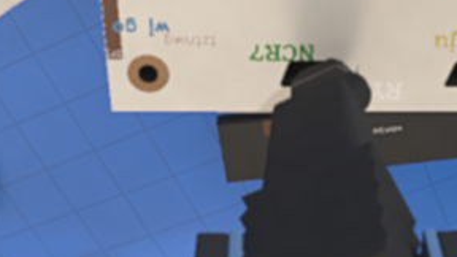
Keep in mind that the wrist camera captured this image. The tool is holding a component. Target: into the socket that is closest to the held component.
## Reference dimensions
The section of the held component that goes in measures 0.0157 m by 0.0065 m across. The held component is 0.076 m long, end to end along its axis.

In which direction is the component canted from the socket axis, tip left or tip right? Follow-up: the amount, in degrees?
right, 1 deg

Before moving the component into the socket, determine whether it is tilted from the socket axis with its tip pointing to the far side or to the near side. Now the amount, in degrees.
0 deg

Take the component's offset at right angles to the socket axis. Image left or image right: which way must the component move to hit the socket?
Image left

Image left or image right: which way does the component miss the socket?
Image right

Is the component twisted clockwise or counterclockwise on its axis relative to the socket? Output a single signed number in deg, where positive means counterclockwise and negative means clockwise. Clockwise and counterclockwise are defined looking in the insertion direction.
28

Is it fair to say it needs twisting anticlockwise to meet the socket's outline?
No

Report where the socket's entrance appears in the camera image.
(315, 73)

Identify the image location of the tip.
(319, 72)

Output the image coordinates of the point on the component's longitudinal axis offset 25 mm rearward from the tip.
(324, 132)

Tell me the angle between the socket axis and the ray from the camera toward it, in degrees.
28 deg

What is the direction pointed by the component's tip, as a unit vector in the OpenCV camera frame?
[0.02, -0.50, 0.87]

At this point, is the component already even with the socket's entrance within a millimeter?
yes

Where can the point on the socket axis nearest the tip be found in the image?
(315, 74)

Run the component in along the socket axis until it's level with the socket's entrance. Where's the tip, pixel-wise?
(319, 71)
